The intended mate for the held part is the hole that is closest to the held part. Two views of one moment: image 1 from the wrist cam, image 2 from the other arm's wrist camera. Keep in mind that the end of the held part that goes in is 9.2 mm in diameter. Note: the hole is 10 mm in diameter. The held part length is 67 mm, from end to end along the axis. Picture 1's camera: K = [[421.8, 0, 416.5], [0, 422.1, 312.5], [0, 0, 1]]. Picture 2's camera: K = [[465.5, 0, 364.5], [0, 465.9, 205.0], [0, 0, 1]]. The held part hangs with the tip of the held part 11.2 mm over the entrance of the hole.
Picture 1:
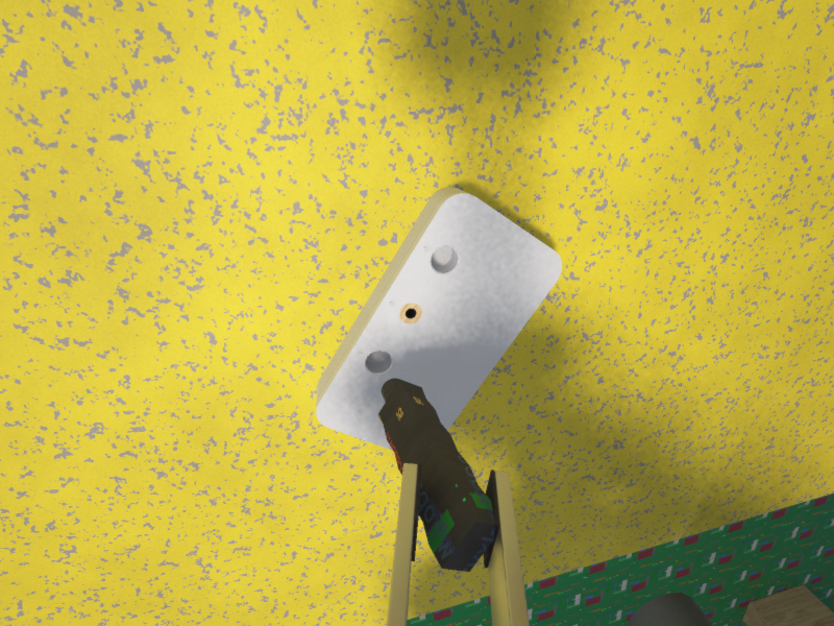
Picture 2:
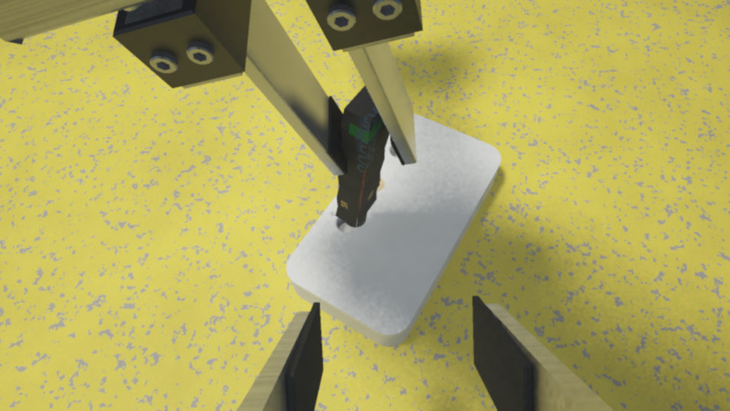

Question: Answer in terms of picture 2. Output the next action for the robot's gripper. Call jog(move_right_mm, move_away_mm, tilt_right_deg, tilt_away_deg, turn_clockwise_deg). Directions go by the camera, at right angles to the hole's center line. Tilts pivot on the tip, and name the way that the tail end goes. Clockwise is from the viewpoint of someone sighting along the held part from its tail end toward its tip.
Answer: jog(-3.1, 5.1, -7, 1, 0)
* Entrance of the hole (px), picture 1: (378, 362)
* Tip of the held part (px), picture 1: (392, 388)
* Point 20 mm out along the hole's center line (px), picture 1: (386, 392)
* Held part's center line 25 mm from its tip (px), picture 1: (414, 431)
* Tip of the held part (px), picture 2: (354, 218)
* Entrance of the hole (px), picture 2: (347, 222)
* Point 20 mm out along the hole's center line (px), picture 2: (344, 197)
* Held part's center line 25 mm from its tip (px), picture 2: (359, 183)
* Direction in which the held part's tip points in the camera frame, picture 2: [-0.09, 0.53, 0.84]
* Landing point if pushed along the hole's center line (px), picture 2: (356, 231)
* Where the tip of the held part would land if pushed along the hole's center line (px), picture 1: (388, 372)
